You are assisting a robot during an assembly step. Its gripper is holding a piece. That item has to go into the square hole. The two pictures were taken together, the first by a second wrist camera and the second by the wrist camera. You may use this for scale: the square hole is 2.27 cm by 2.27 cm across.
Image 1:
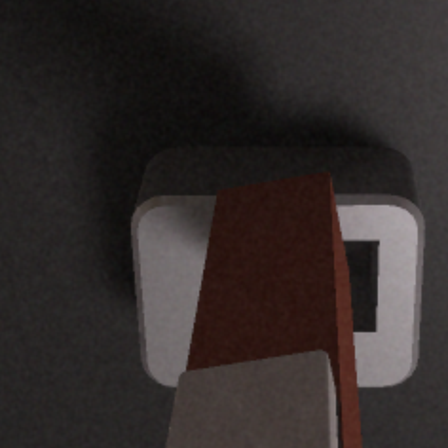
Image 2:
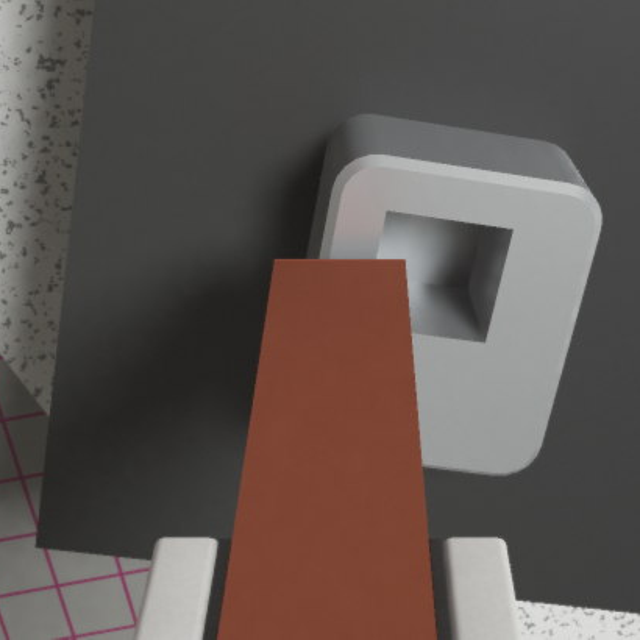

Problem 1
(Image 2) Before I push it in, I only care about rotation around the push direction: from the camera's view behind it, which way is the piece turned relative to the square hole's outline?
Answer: Counterclockwise

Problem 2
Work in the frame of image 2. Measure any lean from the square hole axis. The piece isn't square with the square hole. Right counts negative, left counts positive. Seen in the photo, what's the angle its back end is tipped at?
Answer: 3°

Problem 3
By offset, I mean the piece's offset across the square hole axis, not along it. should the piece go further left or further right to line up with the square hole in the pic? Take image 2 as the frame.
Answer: further right

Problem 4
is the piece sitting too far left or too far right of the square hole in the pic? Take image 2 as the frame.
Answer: too far left

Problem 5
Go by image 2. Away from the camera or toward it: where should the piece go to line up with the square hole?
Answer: Toward it
